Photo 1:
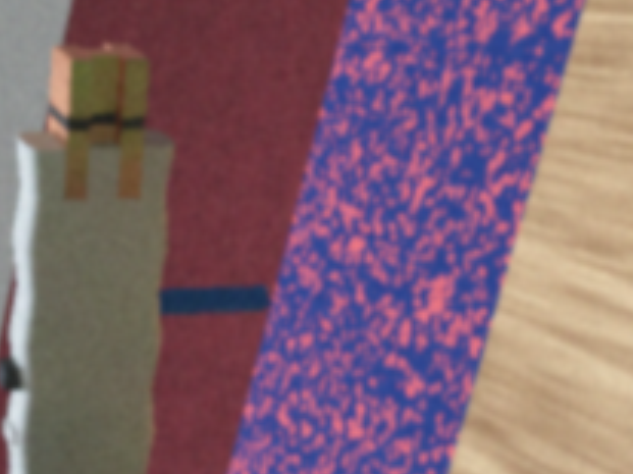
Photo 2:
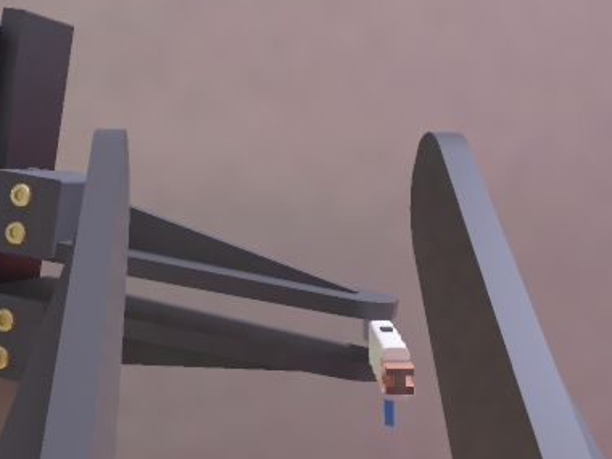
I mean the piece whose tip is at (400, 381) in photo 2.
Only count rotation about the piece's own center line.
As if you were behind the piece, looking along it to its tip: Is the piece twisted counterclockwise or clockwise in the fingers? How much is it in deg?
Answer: clockwise, 9 deg
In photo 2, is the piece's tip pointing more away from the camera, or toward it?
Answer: toward
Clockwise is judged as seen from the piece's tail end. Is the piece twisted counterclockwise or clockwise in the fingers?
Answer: clockwise
